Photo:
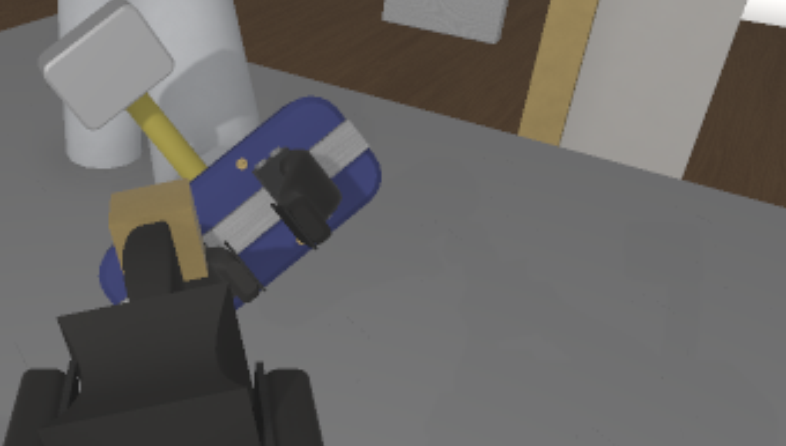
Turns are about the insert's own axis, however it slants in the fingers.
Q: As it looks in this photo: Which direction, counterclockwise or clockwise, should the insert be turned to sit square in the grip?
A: clockwise

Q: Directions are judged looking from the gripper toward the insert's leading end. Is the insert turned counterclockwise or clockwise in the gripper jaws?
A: counterclockwise
